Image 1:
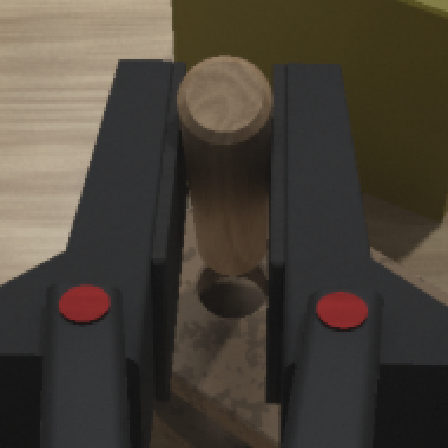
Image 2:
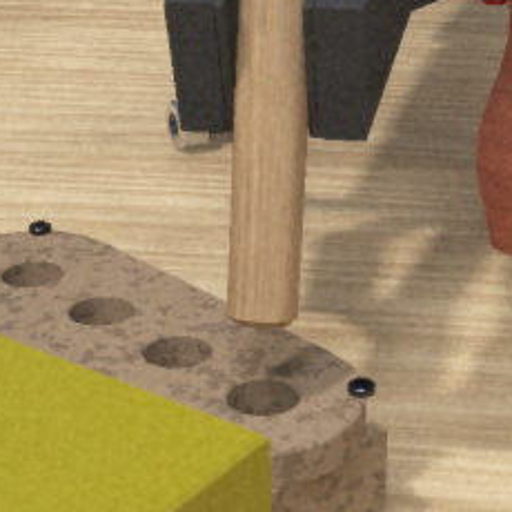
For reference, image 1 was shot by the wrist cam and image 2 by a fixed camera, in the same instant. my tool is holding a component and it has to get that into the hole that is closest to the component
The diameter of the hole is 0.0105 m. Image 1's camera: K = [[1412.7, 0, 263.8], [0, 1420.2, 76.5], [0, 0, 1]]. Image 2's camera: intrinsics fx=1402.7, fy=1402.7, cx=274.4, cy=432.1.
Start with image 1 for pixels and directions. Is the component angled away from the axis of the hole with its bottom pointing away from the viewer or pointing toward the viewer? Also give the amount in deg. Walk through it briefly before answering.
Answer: If it were straight, the component would be seen about 33° from end-on
It's seen about 16° from end-on
Its top leans 33 - 16 = 17° toward the viewer, so its bottom points away from the viewer
=> Away, 17°
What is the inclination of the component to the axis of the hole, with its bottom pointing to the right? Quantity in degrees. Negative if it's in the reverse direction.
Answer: 1
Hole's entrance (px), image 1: x=232, y=285
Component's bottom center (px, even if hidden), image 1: x=232, y=242
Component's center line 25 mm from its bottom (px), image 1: x=229, y=186
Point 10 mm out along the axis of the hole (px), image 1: x=232, y=248
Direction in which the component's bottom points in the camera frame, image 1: [0.00, 0.39, 0.92]
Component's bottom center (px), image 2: x=261, y=322
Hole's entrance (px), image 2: x=263, y=395
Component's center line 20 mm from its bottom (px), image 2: x=268, y=177
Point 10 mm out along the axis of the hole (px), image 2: x=261, y=334
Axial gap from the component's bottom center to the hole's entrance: 11.8 mm
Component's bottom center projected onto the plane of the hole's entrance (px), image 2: x=263, y=394
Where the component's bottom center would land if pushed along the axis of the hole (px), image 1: x=232, y=287
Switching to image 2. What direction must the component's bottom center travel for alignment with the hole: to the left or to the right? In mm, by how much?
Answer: 0.0 mm
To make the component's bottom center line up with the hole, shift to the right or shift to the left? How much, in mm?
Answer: 0.0 mm
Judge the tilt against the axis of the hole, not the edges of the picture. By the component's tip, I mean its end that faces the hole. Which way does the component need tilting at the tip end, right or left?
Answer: Right
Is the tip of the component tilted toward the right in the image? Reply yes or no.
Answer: no
